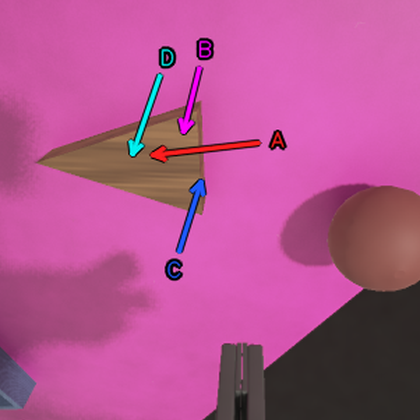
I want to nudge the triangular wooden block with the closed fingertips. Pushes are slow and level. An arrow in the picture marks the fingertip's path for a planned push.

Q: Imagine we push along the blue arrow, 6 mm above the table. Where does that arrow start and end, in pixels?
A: From (179, 251) to (201, 181)

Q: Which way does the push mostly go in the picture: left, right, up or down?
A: up

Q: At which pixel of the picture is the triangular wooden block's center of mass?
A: (149, 159)

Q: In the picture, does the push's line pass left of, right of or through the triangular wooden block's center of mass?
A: Right of it

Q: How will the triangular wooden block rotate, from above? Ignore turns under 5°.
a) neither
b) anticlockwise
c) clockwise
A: b
